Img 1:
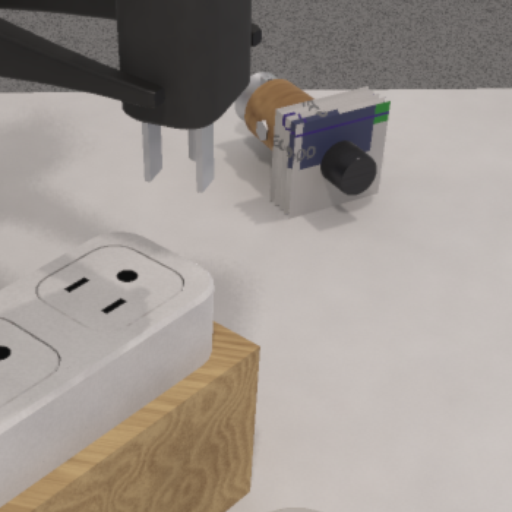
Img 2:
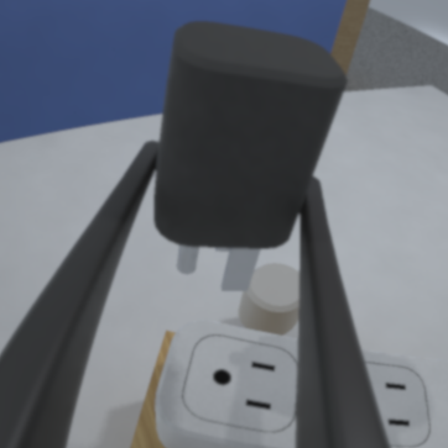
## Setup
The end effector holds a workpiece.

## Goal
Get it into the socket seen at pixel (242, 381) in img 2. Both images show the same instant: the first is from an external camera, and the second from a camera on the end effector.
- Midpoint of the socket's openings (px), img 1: [110, 286]
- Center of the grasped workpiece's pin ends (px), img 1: [188, 170]
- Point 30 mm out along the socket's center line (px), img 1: [106, 177]
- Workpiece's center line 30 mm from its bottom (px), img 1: [185, 45]
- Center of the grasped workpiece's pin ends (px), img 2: [209, 268]
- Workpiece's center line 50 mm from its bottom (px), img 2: [253, 79]
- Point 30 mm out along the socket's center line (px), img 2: [262, 320]
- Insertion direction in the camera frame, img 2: [-0.24, 0.80, 0.55]
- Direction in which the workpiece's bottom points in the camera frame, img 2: [-0.27, 0.78, 0.57]
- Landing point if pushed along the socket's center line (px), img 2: [199, 337]
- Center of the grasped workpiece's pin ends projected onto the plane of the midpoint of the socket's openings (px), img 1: [186, 279]
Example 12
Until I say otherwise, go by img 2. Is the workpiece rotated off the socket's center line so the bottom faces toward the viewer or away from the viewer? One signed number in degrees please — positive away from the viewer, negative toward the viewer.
1
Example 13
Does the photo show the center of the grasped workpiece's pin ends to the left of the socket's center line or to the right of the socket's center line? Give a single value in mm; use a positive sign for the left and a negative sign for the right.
14.7
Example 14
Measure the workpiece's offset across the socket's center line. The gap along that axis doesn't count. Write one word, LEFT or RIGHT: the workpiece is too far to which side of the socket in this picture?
LEFT
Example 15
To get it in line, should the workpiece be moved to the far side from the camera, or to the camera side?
To the camera side, 11.6 mm.
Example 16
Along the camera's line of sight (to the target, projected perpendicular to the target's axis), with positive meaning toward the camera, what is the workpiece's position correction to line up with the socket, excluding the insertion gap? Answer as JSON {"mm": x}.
{"mm": 11.6}
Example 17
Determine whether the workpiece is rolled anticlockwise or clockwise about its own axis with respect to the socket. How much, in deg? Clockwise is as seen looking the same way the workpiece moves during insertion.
Anticlockwise, 18°
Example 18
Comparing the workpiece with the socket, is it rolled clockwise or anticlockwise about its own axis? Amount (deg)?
Anticlockwise, 18°
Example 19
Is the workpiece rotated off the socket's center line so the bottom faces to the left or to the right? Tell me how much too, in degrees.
Left, 2°
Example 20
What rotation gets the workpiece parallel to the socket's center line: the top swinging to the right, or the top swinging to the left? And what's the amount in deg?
Left, 2°
